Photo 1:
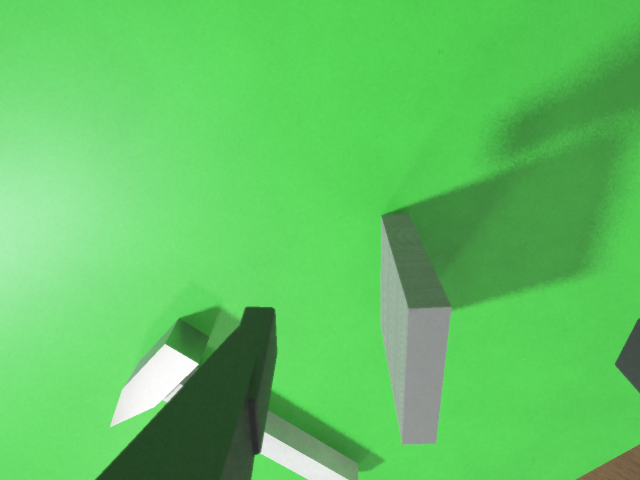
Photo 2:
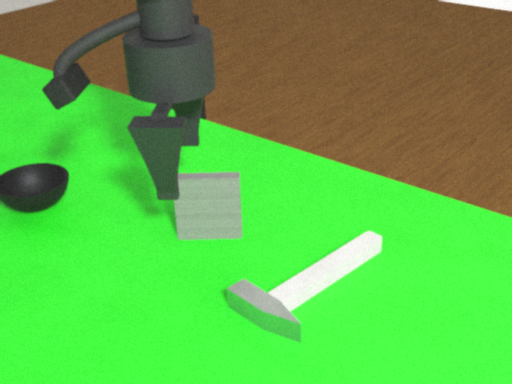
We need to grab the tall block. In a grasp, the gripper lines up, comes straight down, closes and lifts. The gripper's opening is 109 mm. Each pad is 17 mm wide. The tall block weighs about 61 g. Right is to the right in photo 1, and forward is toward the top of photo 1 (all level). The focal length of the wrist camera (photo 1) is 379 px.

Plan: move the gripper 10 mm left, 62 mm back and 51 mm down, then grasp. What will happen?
It's held firmly, and lifts cleanly.

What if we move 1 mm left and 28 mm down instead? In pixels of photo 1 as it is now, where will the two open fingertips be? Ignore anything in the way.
(282, 281) and (569, 289)

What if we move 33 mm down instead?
(287, 275) and (566, 282)

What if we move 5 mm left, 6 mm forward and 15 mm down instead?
(267, 288) and (588, 297)

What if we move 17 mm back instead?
(279, 370) and (605, 380)

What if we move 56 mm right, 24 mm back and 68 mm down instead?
(407, 277) and (626, 283)

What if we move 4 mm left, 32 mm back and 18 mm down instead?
(275, 363) and (551, 371)

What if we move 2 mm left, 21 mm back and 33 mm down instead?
(283, 316) and (546, 324)
